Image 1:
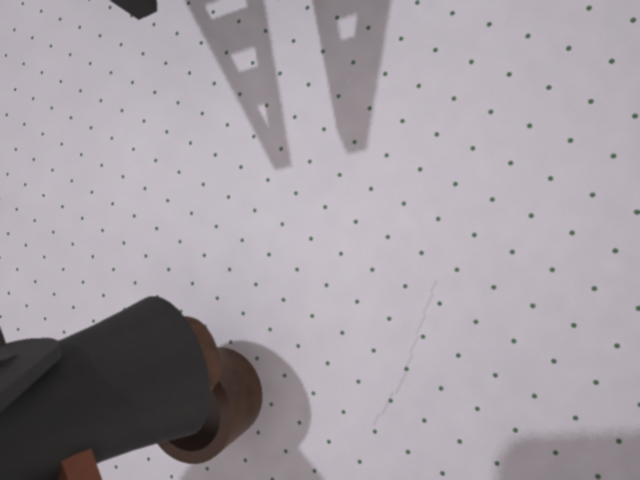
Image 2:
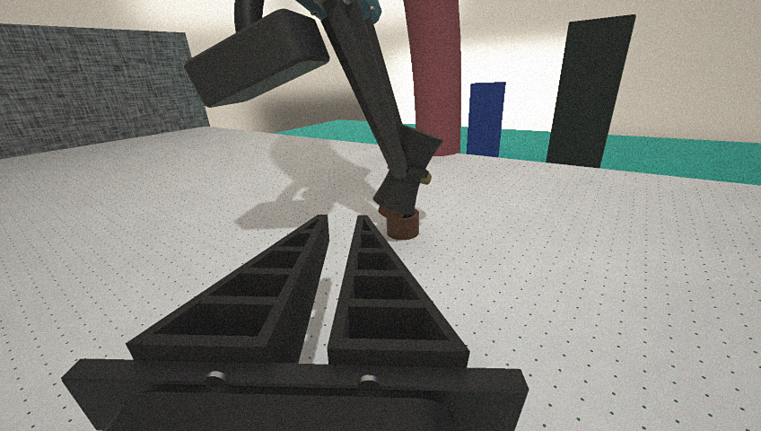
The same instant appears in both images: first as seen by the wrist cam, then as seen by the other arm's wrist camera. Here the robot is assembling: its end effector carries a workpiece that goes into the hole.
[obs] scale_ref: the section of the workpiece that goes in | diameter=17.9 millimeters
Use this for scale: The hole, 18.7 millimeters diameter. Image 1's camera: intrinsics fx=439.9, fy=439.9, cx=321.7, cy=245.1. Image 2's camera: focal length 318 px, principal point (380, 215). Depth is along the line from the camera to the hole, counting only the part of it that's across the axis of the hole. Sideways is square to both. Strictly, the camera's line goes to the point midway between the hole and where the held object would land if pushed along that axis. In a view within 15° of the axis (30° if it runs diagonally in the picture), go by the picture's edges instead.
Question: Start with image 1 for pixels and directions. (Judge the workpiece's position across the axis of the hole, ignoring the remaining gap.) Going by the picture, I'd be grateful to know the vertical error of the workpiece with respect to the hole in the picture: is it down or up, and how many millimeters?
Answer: Up, 11.3 mm
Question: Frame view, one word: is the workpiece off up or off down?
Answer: up
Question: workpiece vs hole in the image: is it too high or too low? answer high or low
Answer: high
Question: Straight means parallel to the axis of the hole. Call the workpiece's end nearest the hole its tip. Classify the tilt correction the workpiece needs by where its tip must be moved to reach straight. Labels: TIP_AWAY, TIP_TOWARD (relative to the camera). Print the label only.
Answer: TIP_AWAY
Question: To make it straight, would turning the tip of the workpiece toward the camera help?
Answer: No
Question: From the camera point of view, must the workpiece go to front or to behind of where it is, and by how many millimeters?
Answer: To behind, 13.4 mm
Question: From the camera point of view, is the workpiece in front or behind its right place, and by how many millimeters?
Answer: In front, 13.4 mm
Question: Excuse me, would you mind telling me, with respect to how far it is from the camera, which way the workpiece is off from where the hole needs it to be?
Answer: Too near the camera
